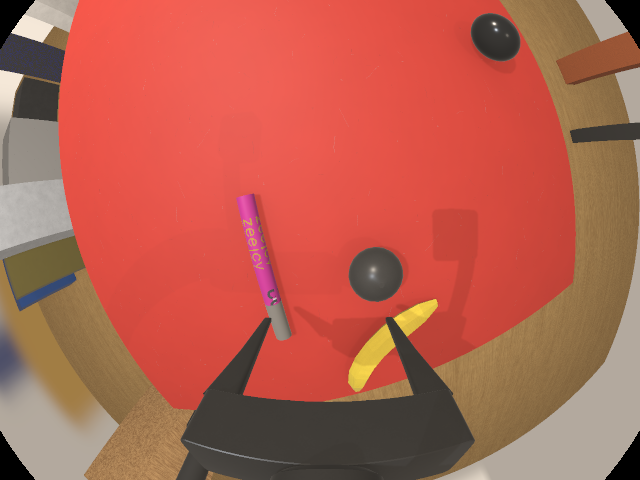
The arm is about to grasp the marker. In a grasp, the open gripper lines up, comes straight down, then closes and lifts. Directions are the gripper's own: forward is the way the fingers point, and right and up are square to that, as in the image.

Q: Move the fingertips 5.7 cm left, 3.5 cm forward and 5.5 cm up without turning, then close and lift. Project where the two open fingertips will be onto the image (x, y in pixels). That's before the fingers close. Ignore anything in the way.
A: (216, 243) and (314, 242)

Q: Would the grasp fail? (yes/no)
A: no

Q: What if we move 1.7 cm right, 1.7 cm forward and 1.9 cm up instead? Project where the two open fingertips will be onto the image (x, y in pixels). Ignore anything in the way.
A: (293, 290) and (401, 288)

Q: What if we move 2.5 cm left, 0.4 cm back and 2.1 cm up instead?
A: (237, 296) and (356, 299)

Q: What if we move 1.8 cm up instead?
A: (269, 299) and (387, 298)

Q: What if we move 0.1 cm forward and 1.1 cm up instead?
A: (270, 306) and (386, 306)

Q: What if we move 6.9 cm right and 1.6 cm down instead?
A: (357, 336) and (455, 326)

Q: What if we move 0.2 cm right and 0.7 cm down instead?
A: (274, 326) and (386, 325)
